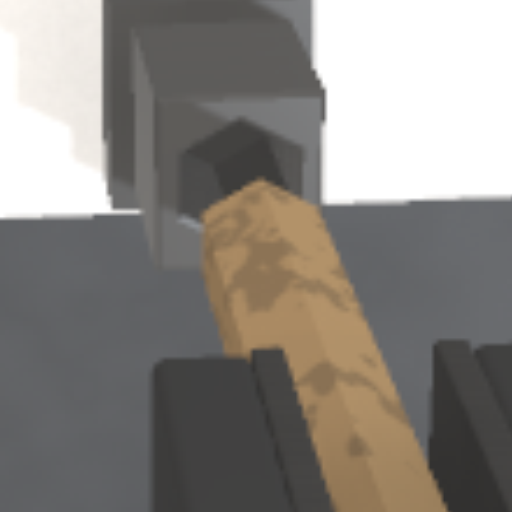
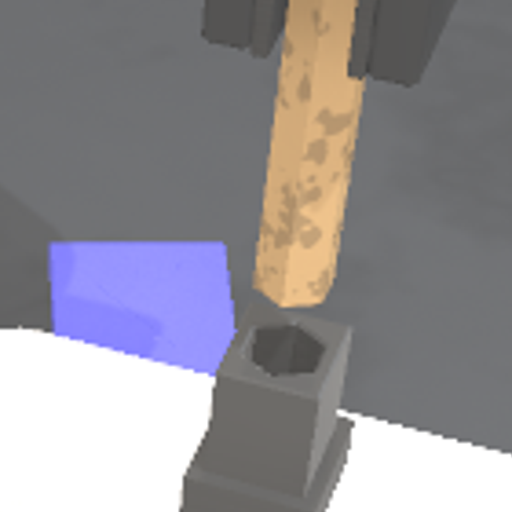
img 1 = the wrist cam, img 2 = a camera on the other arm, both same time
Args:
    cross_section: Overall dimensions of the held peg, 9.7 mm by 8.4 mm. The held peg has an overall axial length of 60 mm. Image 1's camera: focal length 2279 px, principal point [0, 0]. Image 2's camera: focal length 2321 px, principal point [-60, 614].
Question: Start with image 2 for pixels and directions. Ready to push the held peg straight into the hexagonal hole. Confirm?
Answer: Yes. It's lined up and straight, so slide it straight in.
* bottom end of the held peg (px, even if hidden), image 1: [258, 237]
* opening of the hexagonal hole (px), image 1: [240, 183]
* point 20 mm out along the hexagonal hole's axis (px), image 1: [281, 300]
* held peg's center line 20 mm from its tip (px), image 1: [304, 367]
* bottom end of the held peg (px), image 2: [292, 285]
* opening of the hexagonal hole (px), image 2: [284, 347]
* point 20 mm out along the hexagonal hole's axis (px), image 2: [303, 215]
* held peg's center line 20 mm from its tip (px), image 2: [312, 146]
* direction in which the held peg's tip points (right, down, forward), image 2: [0.00, 0.68, 0.73]
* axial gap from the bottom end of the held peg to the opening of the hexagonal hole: 10 mm
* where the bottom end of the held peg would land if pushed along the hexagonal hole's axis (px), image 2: [284, 348]
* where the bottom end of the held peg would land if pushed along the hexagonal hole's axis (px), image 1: [239, 184]
